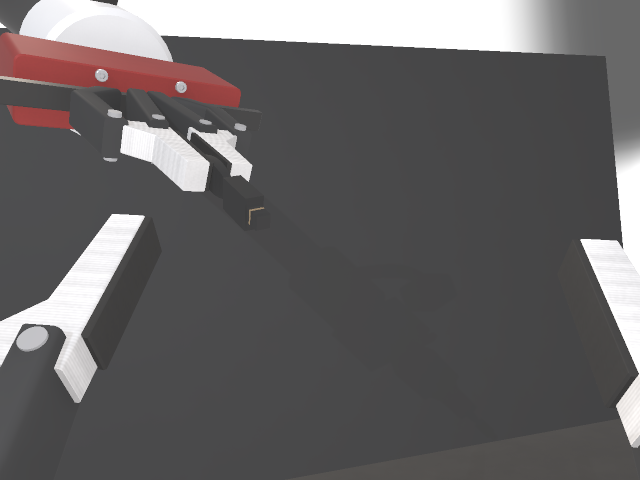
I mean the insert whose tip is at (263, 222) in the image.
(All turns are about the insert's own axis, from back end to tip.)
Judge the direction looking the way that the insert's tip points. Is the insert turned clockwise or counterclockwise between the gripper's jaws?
clockwise

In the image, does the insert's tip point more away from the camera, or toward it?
toward

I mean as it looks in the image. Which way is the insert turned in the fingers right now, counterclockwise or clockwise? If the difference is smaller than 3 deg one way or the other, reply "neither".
counterclockwise
